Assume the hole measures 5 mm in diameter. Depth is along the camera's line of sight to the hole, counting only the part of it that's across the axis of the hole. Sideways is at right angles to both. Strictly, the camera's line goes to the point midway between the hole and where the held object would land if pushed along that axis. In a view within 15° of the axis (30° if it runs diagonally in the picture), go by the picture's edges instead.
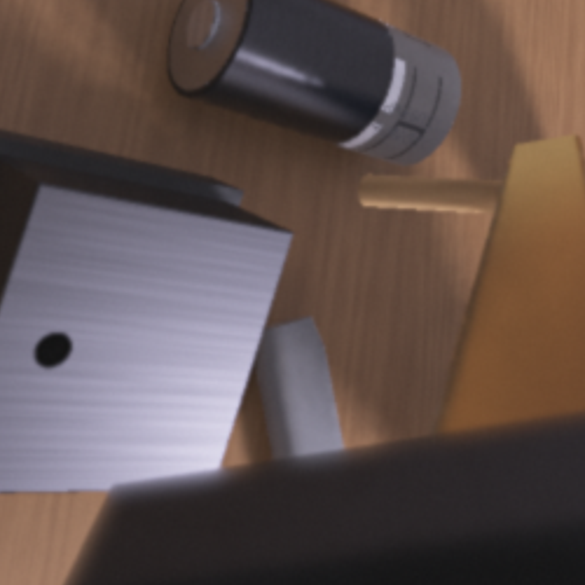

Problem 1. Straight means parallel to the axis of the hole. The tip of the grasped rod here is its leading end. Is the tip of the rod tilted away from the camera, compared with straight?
No

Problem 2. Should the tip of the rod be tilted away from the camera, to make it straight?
Yes

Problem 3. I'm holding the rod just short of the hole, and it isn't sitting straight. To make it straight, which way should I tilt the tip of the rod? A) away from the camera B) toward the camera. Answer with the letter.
A

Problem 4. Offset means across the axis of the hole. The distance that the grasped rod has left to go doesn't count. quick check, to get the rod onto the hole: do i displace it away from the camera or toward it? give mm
toward the camera, 26 mm

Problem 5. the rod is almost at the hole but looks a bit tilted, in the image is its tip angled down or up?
its tip is angled down.

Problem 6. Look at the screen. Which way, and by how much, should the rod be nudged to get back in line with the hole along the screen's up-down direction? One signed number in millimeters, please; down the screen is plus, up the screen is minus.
+40 mm

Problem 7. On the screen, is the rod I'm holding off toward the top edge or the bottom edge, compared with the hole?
top
